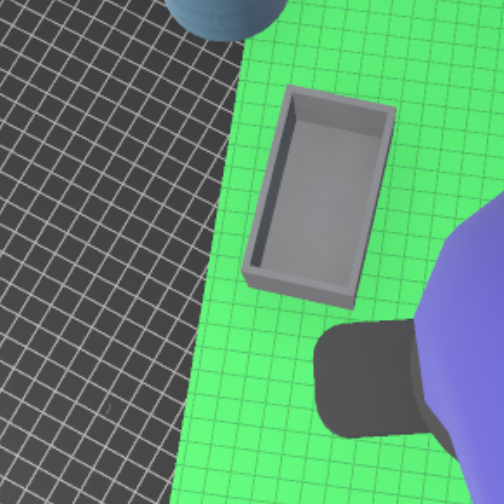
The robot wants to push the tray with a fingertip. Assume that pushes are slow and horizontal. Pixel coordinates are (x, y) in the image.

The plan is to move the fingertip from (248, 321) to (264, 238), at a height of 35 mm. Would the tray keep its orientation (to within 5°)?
No.
